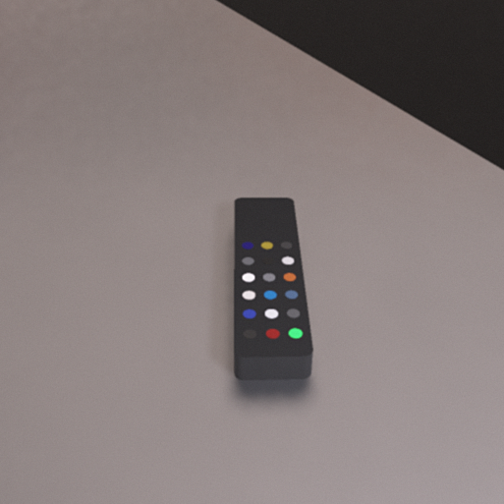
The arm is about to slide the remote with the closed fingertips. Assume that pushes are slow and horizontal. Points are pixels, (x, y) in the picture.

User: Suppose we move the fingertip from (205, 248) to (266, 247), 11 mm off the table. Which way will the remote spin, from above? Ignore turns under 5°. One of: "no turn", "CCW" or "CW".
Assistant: CW
